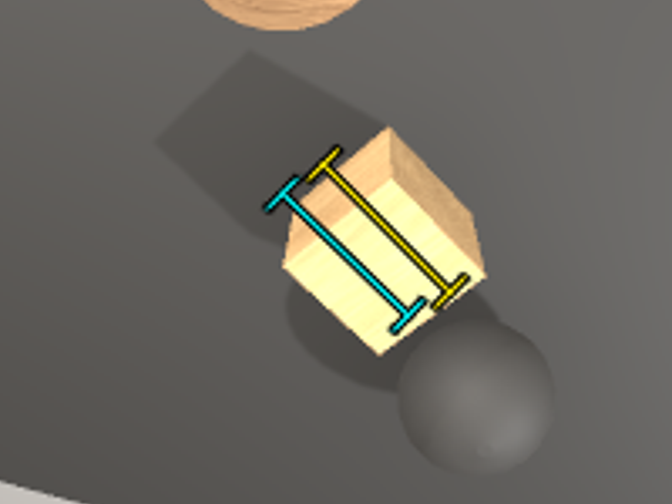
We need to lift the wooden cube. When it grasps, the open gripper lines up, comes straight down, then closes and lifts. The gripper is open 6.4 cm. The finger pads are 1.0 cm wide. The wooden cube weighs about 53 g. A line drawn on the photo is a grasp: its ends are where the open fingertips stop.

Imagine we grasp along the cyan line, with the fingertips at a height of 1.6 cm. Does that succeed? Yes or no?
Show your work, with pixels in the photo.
Open fingertips: [282, 193] and [408, 315]
Way in: clear.
The fingers overlap it by 2.8 cm from their tips.
Width at the pads: 4.3 cm
Once gripped, the pads press on it head-on.
Weight: about 53 g
Center of mass: [384, 238], 1.6 cm horizontally from the middle of where it's gripped
The pads can hold that.
Answer: Yes
